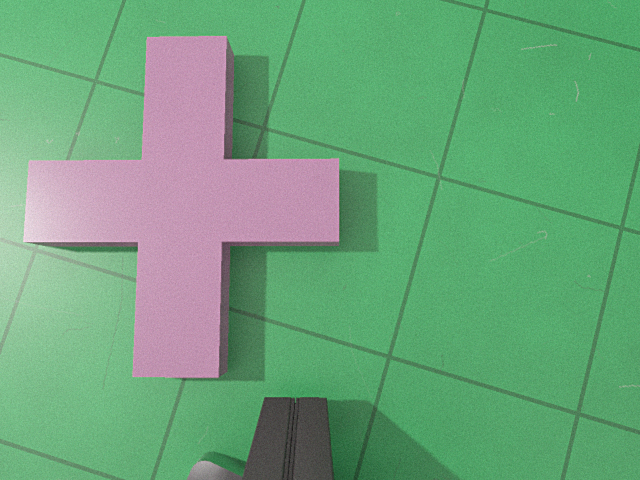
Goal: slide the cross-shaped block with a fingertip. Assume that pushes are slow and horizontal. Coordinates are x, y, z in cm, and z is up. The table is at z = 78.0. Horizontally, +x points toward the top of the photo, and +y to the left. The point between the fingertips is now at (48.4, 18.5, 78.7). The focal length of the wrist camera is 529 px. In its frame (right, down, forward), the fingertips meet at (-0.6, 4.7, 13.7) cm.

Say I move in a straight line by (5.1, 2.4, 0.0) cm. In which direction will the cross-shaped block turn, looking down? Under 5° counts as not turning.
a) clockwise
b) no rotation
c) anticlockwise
b

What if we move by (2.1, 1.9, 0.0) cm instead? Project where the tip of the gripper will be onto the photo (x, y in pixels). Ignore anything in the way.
(225, 340)
